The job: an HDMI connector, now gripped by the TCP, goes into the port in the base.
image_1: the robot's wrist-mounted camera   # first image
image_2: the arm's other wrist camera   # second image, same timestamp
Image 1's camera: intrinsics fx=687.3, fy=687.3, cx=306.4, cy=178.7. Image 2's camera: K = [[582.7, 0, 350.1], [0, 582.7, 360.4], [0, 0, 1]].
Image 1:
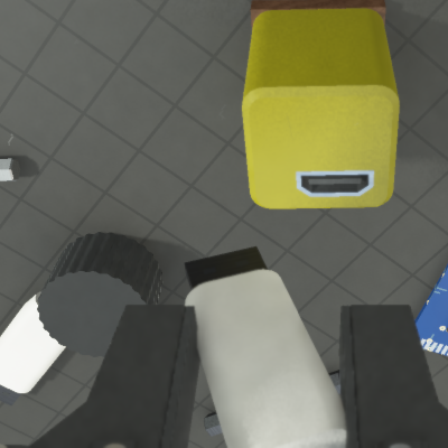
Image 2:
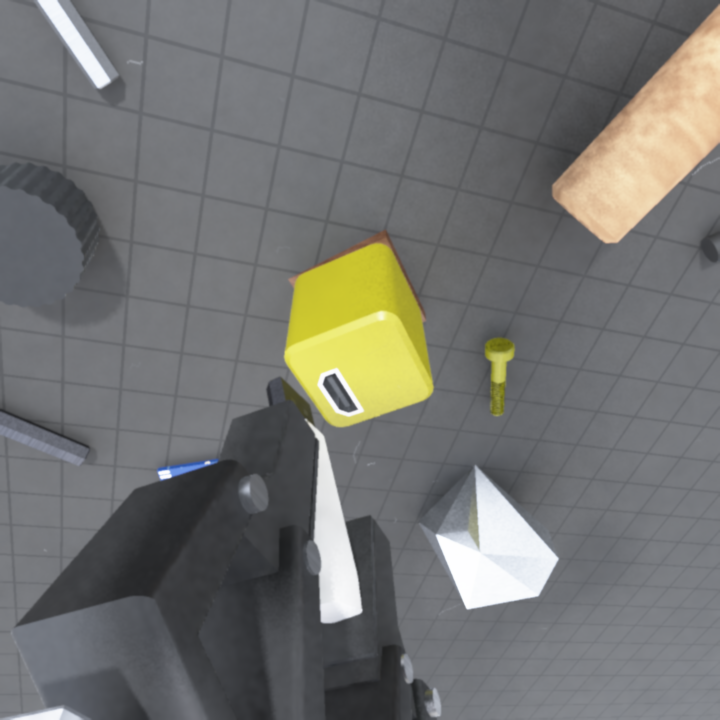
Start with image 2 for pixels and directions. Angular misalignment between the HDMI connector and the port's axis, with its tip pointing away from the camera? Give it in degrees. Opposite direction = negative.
-14
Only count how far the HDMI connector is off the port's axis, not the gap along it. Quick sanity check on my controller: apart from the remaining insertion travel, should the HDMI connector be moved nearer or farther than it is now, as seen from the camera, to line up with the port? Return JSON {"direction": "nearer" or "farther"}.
{"direction": "farther"}
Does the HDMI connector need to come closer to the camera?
No.
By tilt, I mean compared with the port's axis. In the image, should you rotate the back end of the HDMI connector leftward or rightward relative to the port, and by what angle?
Leftward, 15°
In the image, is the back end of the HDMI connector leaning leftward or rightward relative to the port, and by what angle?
Rightward, 15°
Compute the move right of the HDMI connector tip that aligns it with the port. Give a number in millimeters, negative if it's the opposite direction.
12
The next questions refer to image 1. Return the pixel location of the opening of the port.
(334, 183)
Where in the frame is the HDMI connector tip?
(221, 262)
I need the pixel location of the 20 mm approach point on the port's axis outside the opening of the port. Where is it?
(338, 249)
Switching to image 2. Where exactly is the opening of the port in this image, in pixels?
(338, 394)
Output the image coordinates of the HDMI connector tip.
(286, 394)
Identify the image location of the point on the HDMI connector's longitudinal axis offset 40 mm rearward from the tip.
(325, 583)
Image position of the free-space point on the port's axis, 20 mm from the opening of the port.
(337, 450)
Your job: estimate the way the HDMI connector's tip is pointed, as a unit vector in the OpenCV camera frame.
[-0.23, -0.79, 0.57]
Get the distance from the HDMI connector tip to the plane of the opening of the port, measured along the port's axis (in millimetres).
22 mm
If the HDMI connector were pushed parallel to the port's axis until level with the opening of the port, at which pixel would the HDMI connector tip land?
(294, 333)
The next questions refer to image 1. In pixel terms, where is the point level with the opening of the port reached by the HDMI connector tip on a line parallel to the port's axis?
(231, 189)
